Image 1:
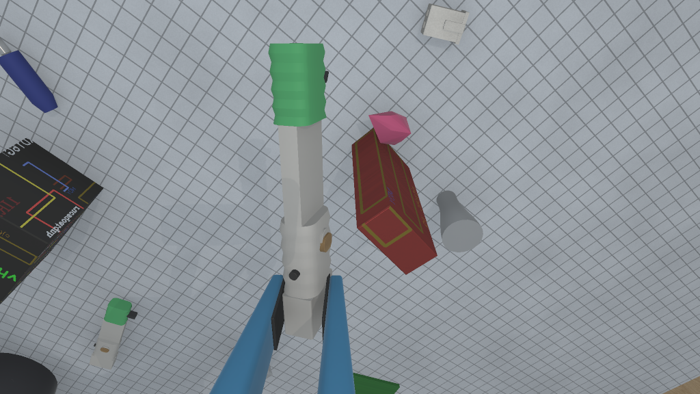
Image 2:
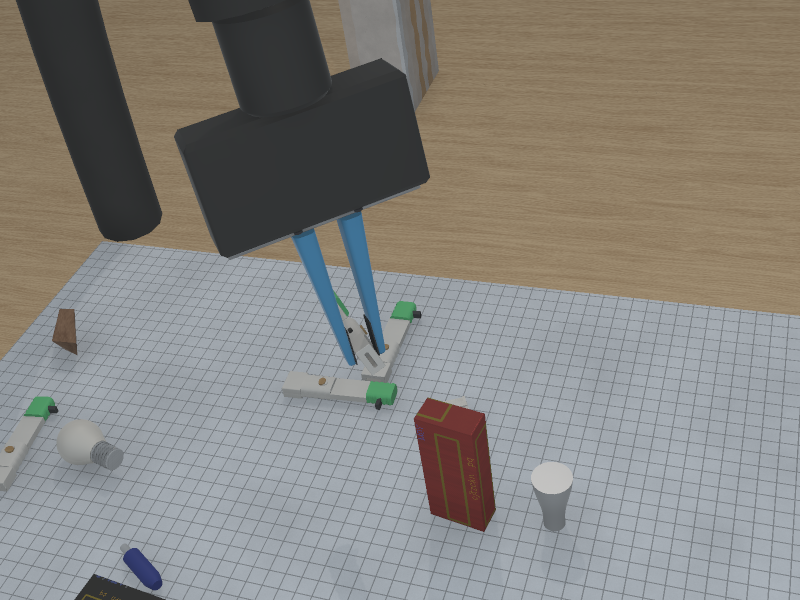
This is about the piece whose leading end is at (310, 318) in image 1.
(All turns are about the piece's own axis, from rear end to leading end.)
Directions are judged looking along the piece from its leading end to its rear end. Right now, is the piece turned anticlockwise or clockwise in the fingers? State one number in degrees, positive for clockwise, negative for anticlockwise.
-17
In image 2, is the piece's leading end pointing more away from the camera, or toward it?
Toward
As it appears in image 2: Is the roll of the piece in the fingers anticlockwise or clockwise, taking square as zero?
Anticlockwise
